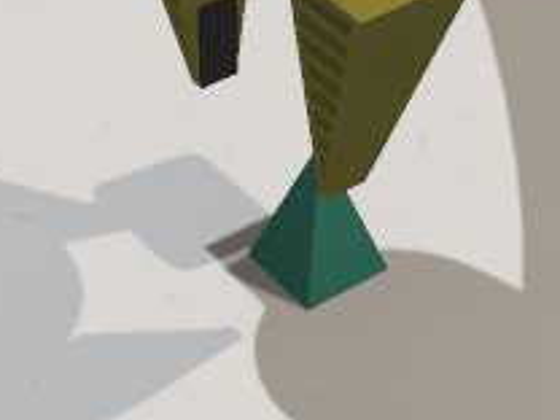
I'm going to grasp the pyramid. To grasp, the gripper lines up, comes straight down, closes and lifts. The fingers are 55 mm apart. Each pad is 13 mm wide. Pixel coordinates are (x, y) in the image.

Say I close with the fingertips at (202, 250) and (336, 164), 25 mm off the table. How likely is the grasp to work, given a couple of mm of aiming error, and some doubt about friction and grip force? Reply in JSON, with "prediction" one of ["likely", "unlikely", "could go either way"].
{"prediction": "likely"}
